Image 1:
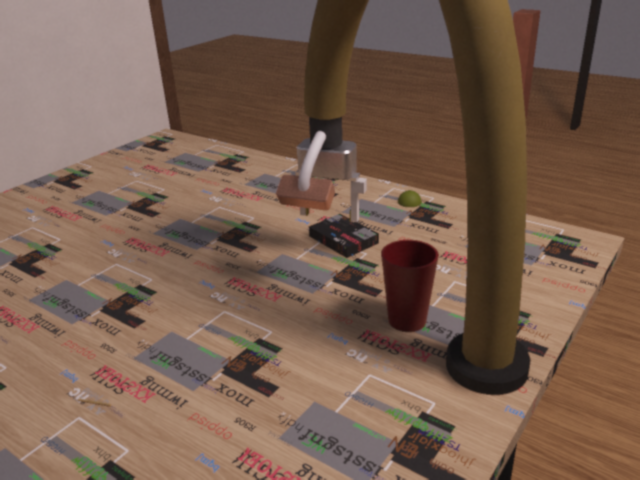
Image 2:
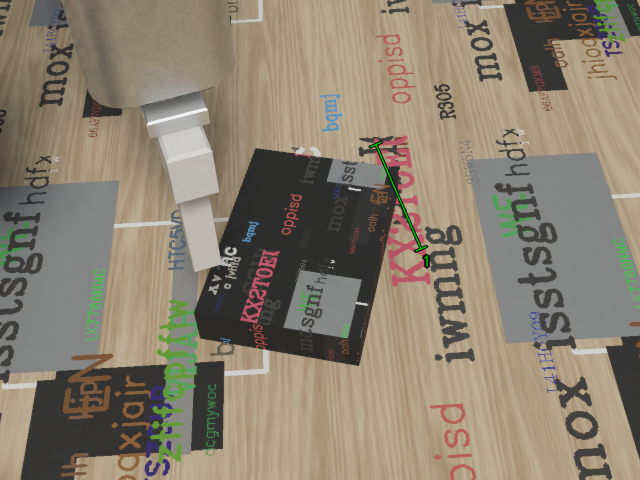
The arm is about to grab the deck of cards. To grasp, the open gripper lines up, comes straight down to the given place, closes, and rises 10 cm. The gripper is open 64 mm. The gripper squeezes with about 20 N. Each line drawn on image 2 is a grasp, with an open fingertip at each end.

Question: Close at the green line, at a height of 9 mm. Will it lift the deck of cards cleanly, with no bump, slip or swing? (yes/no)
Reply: no

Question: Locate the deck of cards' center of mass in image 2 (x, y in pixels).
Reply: [303, 249]
